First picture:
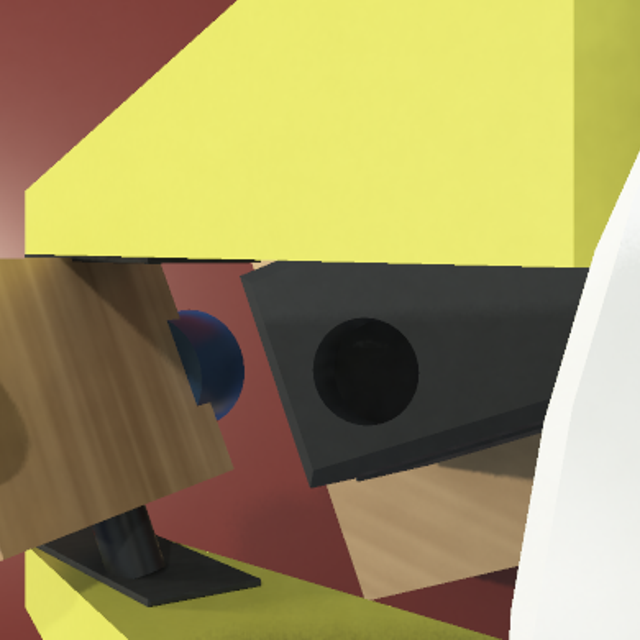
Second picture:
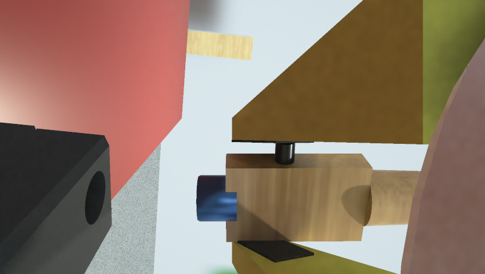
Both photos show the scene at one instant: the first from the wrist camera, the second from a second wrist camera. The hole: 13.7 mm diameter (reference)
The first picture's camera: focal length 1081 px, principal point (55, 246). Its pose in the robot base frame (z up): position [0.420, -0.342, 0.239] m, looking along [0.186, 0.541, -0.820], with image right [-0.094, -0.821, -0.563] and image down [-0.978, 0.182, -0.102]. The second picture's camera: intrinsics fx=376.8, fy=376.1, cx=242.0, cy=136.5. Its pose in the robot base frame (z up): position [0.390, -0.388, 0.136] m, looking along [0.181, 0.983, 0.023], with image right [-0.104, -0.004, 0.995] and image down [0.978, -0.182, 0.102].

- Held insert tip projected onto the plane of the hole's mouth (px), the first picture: (280, 369)
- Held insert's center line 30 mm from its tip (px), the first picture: (41, 397)
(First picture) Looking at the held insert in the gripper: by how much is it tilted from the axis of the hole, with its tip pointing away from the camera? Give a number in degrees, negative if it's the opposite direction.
0
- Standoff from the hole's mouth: 25.1 mm
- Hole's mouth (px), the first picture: (364, 371)
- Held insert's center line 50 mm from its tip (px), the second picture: (371, 197)
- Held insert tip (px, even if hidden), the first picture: (193, 367)
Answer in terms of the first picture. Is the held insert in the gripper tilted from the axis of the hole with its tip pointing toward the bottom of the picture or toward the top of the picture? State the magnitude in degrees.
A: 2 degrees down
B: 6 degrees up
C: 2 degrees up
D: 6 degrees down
B
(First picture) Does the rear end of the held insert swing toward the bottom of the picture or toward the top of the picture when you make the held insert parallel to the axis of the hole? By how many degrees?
Up, 6 degrees
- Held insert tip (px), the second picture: (198, 198)
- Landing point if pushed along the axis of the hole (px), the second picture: (110, 189)
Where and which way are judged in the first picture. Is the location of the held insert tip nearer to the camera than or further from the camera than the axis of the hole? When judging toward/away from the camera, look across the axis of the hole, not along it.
Further
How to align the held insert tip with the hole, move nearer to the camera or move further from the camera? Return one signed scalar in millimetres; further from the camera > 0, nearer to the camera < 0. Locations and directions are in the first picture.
-11.4
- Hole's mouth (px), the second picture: (95, 197)
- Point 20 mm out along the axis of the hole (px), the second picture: (174, 205)
